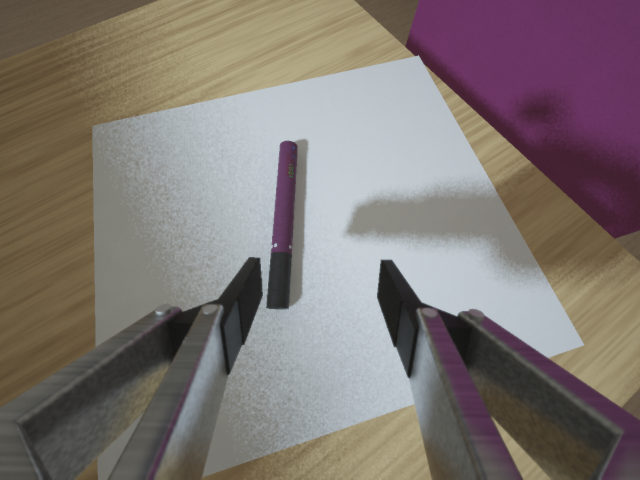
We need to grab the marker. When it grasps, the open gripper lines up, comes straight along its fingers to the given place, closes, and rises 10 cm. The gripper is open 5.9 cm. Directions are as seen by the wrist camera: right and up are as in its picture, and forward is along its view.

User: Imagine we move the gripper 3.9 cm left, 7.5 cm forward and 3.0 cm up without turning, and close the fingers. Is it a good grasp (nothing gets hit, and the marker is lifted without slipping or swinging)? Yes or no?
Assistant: Yes
